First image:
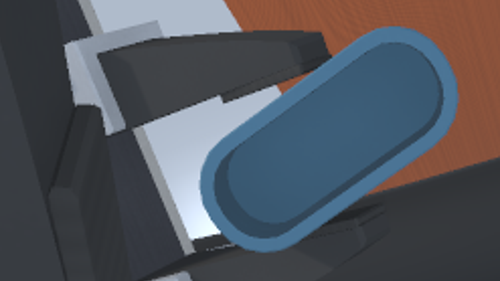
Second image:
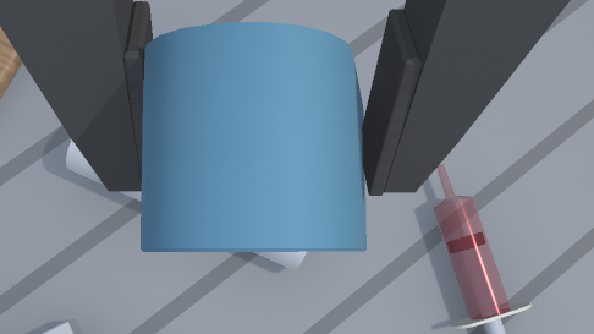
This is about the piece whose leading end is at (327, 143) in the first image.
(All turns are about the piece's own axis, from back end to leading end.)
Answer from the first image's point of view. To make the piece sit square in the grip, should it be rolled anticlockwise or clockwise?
Clockwise
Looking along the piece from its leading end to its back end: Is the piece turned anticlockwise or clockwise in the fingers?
Anticlockwise
